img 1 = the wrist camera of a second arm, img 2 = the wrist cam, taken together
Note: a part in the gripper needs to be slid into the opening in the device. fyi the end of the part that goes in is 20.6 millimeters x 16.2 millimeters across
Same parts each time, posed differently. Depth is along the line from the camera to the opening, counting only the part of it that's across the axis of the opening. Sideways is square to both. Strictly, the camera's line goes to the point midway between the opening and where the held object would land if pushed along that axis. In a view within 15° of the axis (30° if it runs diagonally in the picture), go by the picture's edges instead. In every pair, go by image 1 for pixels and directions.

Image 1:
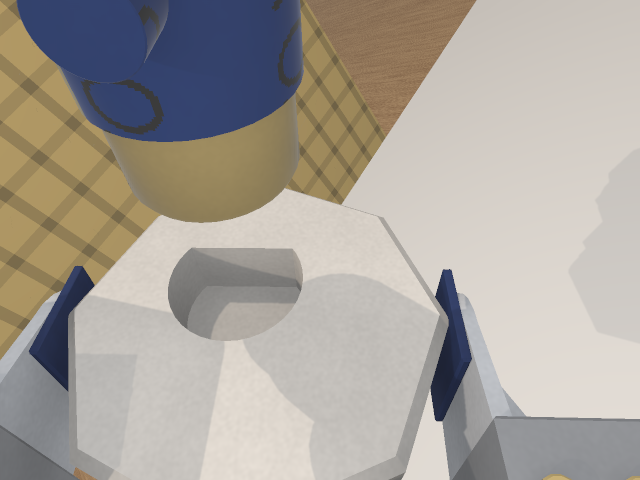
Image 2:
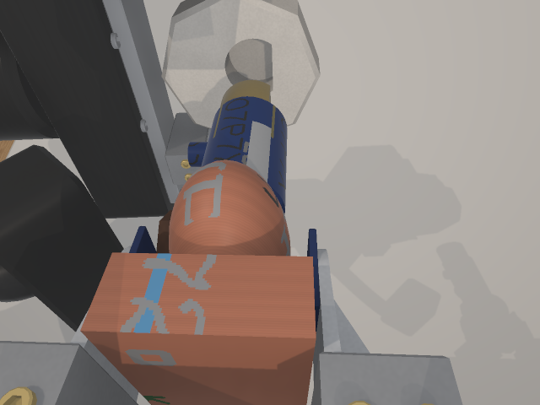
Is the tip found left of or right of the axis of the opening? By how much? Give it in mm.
right, 1.8 mm

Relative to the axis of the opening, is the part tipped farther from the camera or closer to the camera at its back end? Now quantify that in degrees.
0°

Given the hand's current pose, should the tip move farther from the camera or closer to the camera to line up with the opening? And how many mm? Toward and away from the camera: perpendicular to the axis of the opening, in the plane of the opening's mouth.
closer, 0.6 mm
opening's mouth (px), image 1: [236, 279]
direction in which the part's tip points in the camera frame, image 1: [0.02, 0.64, 0.77]

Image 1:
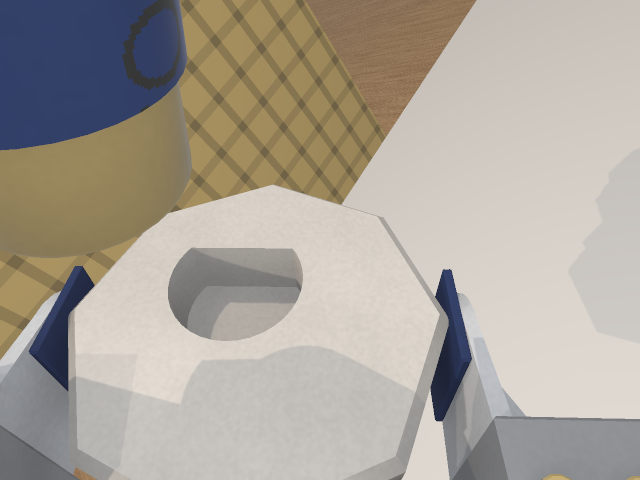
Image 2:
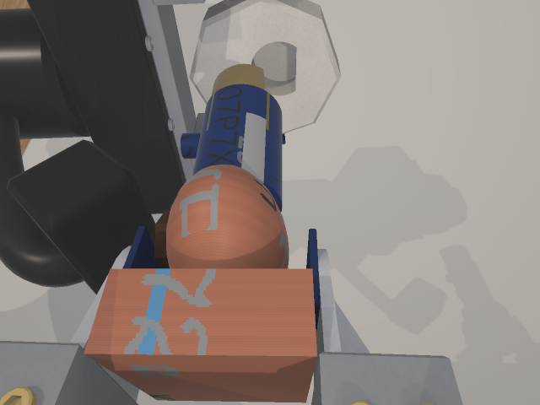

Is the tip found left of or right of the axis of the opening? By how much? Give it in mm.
left, 11.6 mm

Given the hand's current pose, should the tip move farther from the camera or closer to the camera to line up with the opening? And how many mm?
farther, 3.9 mm
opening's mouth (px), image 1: [236, 279]
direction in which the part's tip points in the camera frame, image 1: [-0.09, 0.65, 0.76]

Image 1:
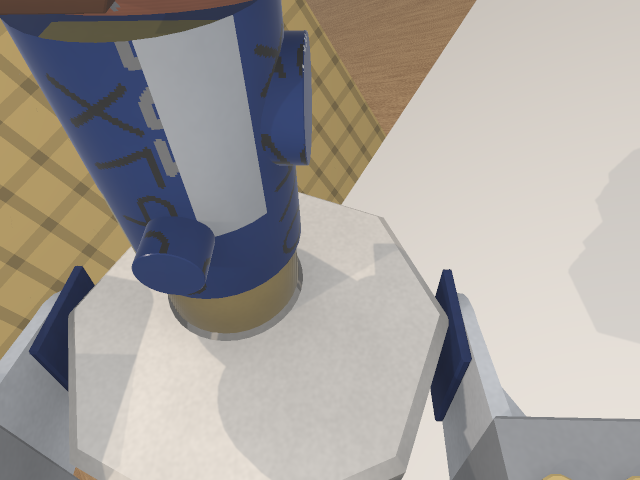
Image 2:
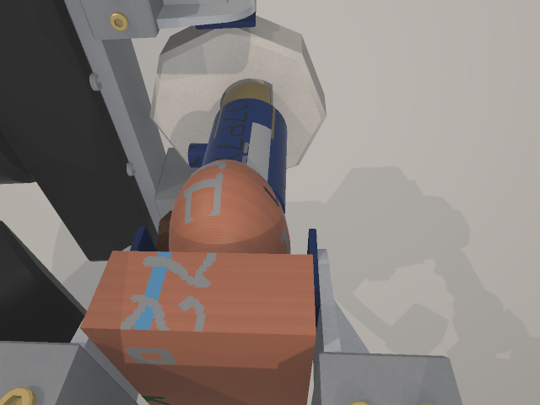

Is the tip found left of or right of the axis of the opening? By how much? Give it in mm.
0.0 mm

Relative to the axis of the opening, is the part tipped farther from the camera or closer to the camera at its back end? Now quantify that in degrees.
0°

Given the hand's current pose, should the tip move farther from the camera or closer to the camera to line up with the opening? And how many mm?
0.0 mm
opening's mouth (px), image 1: [236, 279]
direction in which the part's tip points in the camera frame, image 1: [0.02, 0.64, 0.77]

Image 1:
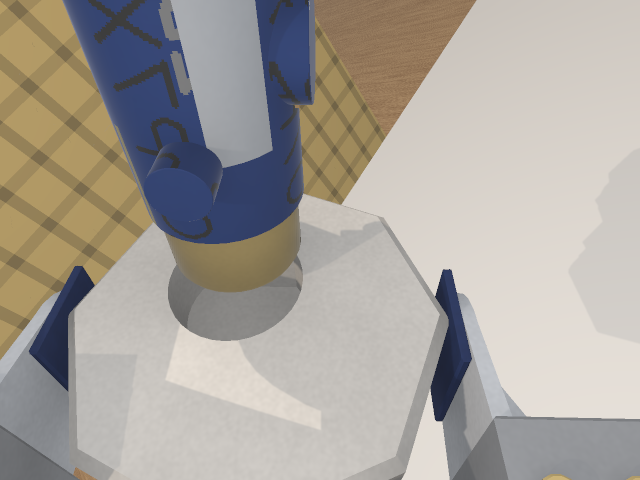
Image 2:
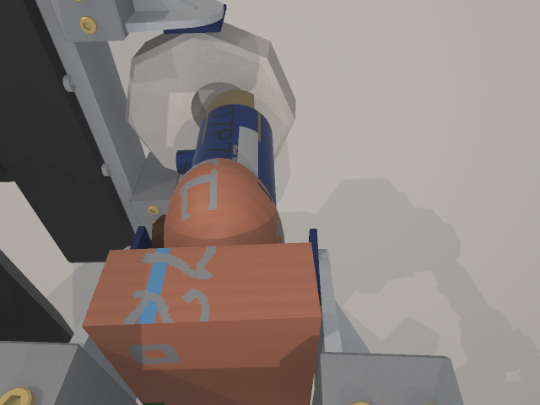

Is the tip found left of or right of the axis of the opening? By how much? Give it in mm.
right, 2.0 mm

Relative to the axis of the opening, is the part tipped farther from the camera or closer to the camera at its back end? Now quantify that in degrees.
farther, 5°

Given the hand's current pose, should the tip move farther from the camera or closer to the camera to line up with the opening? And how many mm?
closer, 4.7 mm
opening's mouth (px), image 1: [236, 279]
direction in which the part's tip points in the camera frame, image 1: [0.02, 0.70, 0.71]

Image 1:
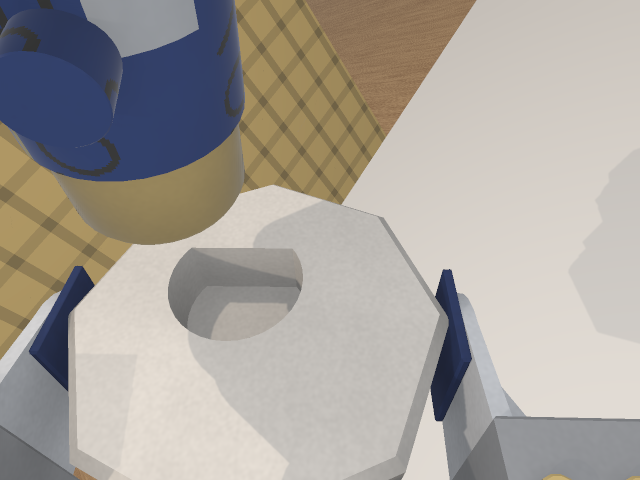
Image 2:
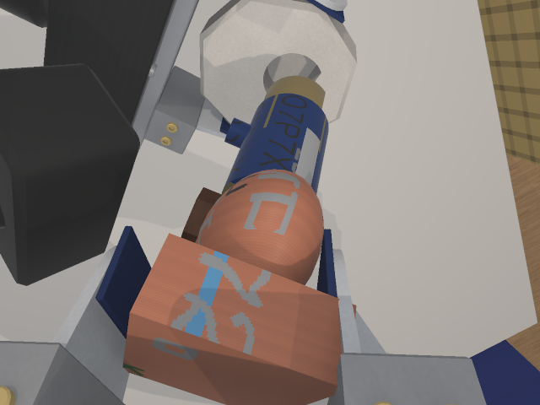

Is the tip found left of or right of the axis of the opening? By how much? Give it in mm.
left, 4.9 mm

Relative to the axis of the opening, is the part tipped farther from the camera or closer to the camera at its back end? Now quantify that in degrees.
closer, 5°

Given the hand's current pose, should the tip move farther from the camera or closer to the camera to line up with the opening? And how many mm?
closer, 2.7 mm
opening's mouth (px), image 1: [236, 279]
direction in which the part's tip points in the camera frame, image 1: [-0.05, 0.58, 0.81]

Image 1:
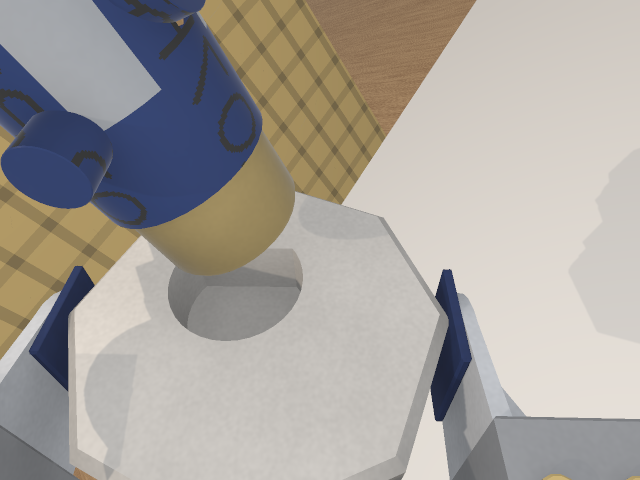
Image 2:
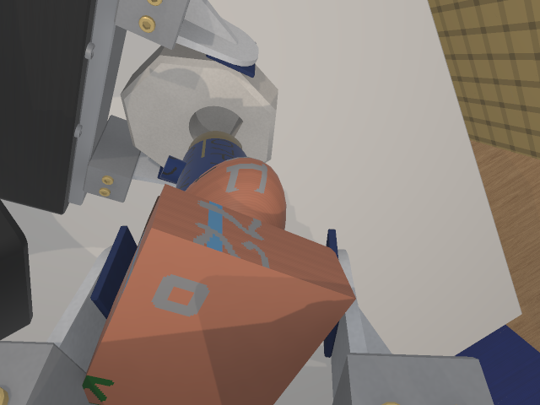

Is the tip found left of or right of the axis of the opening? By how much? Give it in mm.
right, 2.2 mm

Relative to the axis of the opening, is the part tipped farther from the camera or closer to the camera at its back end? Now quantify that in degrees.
farther, 8°

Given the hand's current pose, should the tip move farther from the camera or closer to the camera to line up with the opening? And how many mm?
closer, 1.4 mm
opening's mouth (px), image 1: [236, 279]
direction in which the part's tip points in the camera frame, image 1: [0.40, 0.60, 0.70]
